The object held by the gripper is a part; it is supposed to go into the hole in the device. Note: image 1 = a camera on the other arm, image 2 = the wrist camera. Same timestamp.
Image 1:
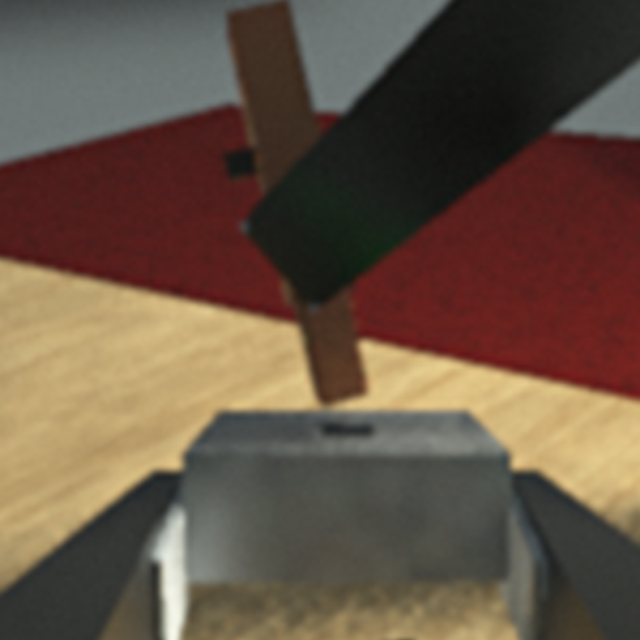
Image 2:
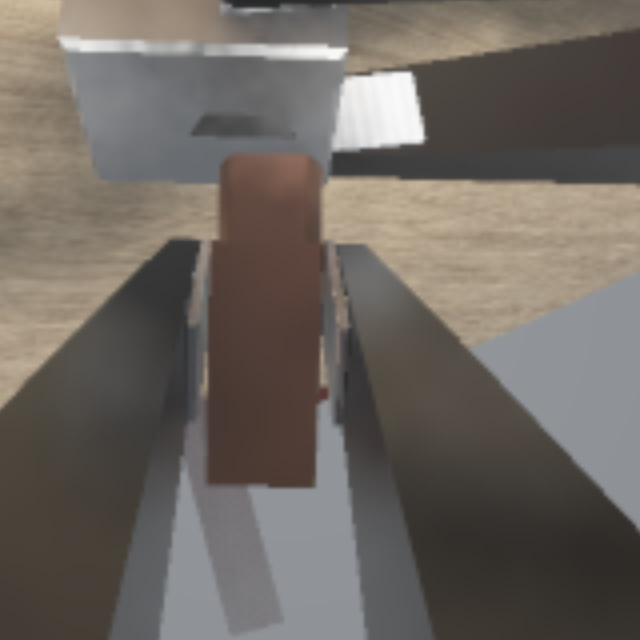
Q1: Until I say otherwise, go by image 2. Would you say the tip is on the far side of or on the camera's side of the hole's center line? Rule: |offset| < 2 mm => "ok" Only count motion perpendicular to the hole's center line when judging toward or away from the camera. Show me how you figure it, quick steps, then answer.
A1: Image 2: tip at (270, 159), hole at (243, 126)
Image 1: tip at (342, 397), hole at (348, 430)
Let g be the gap along the axis, d the offset away from image 2's camera, and s the offset to the right in image 2
s ≈ 4.4 mm
In image 2 it looks 4.9 mm out along the axis: 0.87 g + 0.49 d - 0.01 s = 4.9
In image 1 it looks -0.8 mm across the axis (right is positive): -1.0 d + 0.01 s = -0.8
Solving: g = 5.2 mm, d = 0.8 mm
So: ok
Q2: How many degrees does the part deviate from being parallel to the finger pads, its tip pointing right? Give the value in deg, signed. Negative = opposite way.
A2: 0
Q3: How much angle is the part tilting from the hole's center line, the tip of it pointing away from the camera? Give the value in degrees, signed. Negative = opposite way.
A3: -13
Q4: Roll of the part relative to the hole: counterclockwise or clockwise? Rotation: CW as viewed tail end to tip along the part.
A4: Counterclockwise
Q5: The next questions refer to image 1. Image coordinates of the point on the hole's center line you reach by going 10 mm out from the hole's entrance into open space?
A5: (348, 359)
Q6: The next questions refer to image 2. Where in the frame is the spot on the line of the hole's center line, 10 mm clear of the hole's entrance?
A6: (241, 183)
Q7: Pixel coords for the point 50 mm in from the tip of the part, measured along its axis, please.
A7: (261, 484)
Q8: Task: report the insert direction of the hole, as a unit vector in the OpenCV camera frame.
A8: [0.02, -0.93, 0.36]
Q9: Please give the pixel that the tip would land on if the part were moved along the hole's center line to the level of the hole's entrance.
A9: (271, 130)
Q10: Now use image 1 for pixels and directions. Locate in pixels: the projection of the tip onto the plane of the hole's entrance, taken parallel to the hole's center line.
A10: (342, 434)
